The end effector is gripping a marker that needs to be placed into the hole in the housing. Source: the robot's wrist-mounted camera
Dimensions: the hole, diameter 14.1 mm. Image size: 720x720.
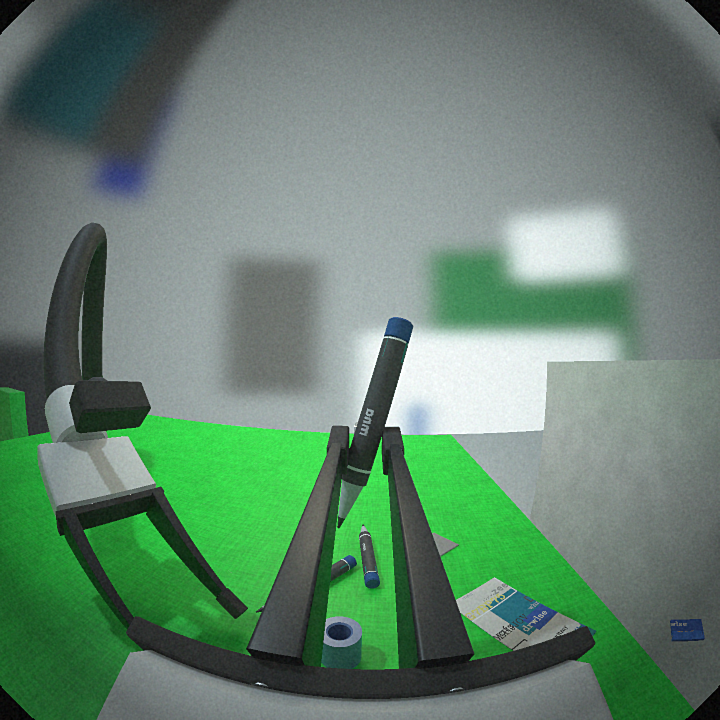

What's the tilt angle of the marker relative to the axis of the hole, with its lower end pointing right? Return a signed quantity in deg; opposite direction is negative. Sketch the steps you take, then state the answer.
Lower end at (338, 527)
50 mm back along its center line: (368, 433)
If it were straight, that would be at (338, 431)
The difference has a component of 31.4 px right
At about 2.17 px/mm, that's 31.4 / 2.17 = 14.5 mm
Its rear end leans asin(14.5 / 50) = 17° that way, so its lower end points left
So: -17
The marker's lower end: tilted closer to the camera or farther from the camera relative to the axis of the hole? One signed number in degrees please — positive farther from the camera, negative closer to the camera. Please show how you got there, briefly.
If it were straight, the marker would be seen about 59° from end-on
It's seen about 68° from end-on
Its rear end leans 68 - 59 = 9° farther from the camera, so its lower end points closer to the camera
So: -9
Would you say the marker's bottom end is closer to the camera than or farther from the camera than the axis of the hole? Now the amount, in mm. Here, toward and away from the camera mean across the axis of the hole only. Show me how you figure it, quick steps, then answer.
Lower end at (338, 527), hole at (339, 631)
Gap along the axis ≈ 81.8 mm
Pushed straight in, it lands at (340, 630)
Its miss has a component of 0.9 px farther from the camera
Scale that way ≈ 1.12 px/mm
Offset = 0.9 / 1.12 = 0.8 mm
So: farther, 0.8 mm
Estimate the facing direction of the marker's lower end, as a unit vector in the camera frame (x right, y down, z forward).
[-0.29, 0.94, -0.17]
